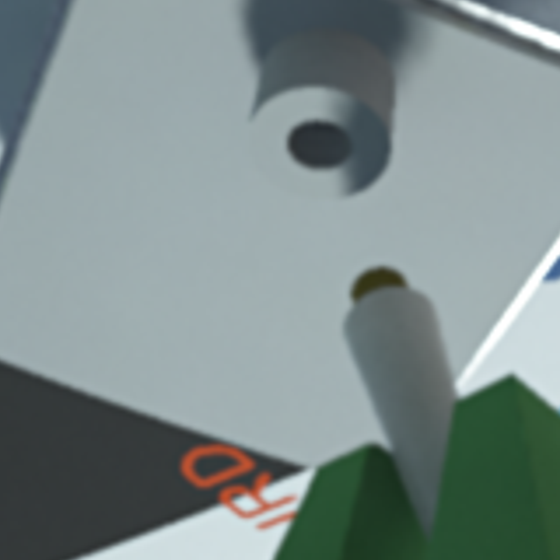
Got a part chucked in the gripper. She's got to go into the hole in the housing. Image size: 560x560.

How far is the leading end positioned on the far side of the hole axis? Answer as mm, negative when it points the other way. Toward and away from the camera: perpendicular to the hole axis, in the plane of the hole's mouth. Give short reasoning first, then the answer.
Leading end at (378, 289), hole at (319, 145)
Gap along the axis ≈ 7.3 mm
Pushed straight in, it lands at (382, 245)
Its miss has a component of 92.4 px away from the camera
Scale that way ≈ 6.73 px/mm
Offset = 92.4 / 6.73 = 13.7 mm
Answer: 13.7
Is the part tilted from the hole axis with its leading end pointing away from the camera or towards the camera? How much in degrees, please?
13° away
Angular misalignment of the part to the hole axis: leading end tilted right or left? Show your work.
Leading end at (378, 289)
30 mm back along its center line: (435, 459)
If it were straight, that would be at (364, 506)
The difference has a component of 64.9 px right
At about 10.82 px/mm, that's 64.9 / 10.82 = 6.0 mm
Its back end leans asin(6.0 / 30) = 12° that way, so its leading end points left
Answer: Left
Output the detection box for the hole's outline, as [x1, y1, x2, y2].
[286, 119, 351, 170]
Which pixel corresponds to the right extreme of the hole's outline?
(351, 149)
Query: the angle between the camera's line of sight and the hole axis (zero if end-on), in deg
39
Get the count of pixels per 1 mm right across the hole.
9.3
